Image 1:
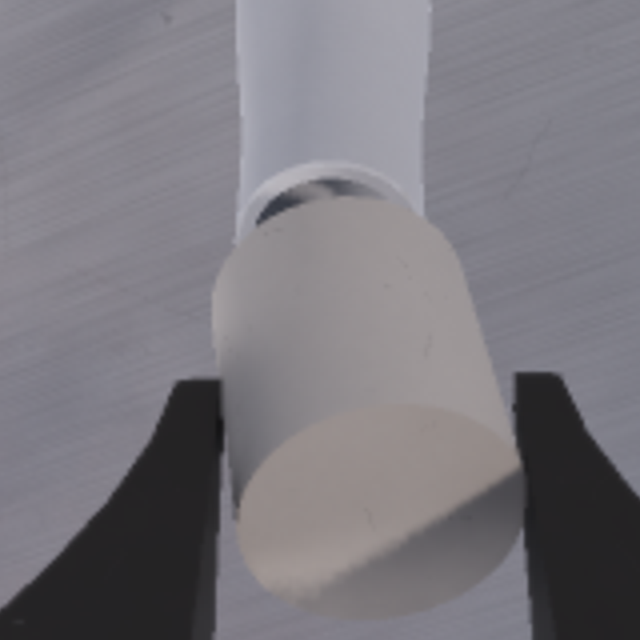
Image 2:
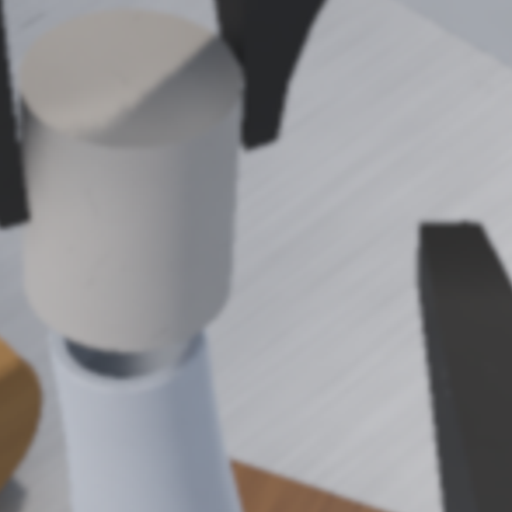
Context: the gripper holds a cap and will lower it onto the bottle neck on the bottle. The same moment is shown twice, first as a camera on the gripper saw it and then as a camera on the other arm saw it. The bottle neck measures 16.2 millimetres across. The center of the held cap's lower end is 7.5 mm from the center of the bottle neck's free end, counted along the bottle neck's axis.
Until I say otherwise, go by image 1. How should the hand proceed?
Tilt the cap's tail end 7° left, pivoting on its leading end. Shift the cap 0.7 mm left. Then guide it straight on.
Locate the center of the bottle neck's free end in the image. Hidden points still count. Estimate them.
[330, 244]
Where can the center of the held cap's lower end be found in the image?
[338, 302]
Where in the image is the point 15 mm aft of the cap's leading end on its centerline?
[363, 421]
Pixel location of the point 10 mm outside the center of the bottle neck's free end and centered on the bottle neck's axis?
[330, 316]
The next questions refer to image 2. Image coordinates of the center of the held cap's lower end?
[127, 280]
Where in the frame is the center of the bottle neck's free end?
[128, 330]
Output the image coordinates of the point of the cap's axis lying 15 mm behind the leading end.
[129, 164]
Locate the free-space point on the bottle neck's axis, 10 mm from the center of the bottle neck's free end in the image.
[117, 261]
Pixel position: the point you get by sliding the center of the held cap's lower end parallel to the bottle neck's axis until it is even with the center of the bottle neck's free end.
[135, 331]
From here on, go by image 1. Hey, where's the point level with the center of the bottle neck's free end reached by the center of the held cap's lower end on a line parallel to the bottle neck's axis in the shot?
[338, 248]
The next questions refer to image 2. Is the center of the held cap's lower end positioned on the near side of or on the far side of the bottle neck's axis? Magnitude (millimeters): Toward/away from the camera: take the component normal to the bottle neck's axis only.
0.3 mm to the near side
